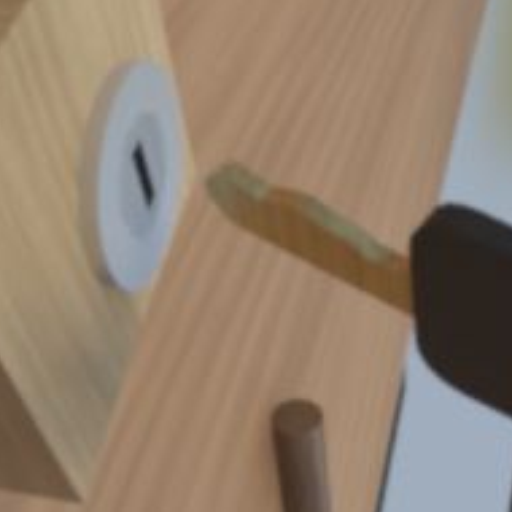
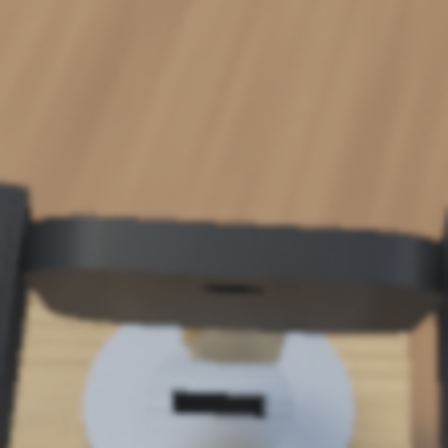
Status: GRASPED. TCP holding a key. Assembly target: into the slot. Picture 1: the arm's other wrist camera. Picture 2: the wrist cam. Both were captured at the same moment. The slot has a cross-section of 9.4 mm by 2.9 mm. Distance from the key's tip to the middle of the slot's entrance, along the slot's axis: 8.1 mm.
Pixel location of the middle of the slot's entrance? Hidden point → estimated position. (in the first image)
[143, 175]
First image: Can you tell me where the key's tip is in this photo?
[212, 179]
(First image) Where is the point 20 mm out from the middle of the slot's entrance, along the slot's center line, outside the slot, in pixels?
[308, 189]
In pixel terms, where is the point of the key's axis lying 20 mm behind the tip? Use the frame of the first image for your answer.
[349, 250]
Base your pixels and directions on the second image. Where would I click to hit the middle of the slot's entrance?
[218, 404]
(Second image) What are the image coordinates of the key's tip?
[231, 351]
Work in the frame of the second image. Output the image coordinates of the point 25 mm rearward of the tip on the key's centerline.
[232, 317]
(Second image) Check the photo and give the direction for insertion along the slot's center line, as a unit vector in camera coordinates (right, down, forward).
[-0.06, 0.67, 0.74]
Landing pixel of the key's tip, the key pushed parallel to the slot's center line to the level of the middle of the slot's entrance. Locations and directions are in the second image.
[229, 394]
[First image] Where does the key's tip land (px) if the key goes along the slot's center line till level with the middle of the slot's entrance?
[148, 174]
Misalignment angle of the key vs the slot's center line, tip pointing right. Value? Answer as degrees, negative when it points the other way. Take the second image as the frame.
0.3
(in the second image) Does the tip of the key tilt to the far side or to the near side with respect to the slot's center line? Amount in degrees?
25.6° to the far side
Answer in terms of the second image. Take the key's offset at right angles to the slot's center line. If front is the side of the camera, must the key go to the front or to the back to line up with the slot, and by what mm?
To the front, 1 mm.
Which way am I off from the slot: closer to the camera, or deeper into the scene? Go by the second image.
Deeper into the scene.
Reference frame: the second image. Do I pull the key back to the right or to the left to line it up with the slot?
left
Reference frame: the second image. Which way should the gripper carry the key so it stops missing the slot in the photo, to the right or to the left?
It should carry it to the left.
